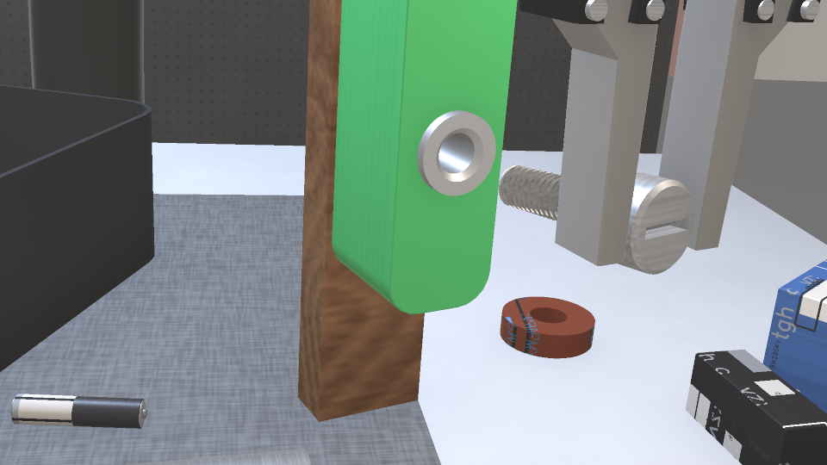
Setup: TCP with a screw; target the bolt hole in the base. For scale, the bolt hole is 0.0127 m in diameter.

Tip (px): (513, 185)
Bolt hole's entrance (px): (460, 155)
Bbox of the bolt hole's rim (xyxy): [442, 134, 478, 175]
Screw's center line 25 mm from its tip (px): (581, 204)
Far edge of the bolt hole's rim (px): (475, 162)
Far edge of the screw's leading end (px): (526, 191)
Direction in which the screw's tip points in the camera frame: [-0.61, -0.23, 0.76]
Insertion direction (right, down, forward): [-0.49, -0.32, 0.81]
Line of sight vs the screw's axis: 46 degrees
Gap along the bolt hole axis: 31.5 mm
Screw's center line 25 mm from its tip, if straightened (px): (569, 213)
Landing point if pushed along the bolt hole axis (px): (453, 155)
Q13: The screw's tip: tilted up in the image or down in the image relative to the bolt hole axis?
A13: Down
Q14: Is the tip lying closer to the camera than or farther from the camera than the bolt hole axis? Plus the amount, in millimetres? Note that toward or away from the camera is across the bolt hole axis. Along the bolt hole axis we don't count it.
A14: 2.2 mm closer
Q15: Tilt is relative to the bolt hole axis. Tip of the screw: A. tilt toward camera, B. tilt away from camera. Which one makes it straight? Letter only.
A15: B
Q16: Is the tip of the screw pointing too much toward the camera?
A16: Yes
